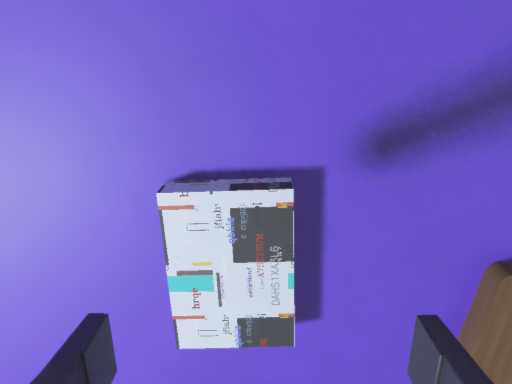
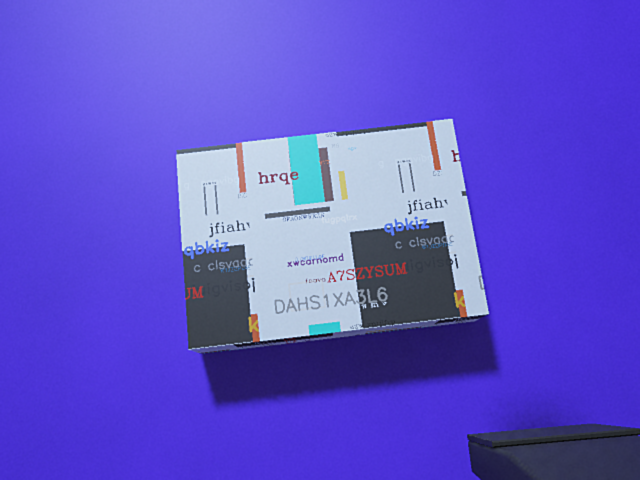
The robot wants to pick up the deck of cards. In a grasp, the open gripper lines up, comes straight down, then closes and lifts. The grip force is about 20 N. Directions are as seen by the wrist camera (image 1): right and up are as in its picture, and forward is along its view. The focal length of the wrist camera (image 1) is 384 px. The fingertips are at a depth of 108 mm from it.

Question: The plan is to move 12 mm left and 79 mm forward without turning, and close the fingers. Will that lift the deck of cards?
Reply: No.

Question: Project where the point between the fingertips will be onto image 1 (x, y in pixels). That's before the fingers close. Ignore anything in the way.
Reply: [235, 280]
